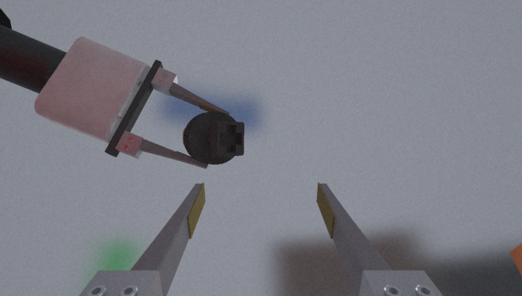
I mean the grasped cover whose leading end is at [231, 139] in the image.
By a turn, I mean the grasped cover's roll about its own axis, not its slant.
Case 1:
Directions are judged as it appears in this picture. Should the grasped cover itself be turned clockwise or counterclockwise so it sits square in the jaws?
Clockwise
